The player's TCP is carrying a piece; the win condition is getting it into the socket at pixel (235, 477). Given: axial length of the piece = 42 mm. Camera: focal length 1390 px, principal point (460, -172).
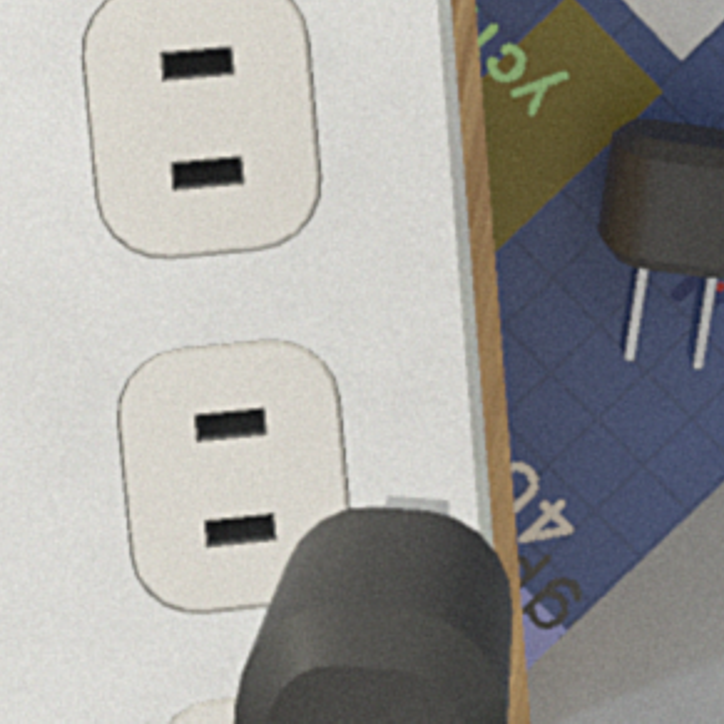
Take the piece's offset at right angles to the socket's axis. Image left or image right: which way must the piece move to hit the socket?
Image left

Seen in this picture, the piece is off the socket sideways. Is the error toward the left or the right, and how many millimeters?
Toward the right, 20 mm

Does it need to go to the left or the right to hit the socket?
left

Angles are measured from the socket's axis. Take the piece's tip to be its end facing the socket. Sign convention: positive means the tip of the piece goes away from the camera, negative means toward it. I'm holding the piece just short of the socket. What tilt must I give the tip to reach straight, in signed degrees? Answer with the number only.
-7

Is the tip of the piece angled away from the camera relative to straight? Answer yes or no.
yes

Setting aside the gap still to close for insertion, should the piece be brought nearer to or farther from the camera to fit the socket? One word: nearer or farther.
farther

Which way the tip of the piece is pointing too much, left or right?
It points too much to the right.

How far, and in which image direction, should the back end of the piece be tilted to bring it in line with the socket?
7° to the right

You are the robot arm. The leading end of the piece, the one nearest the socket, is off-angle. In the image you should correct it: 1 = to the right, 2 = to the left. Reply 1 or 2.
2

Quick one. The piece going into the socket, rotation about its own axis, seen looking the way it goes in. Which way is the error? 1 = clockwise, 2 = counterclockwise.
1

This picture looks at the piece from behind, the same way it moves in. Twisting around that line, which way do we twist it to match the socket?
Counterclockwise.
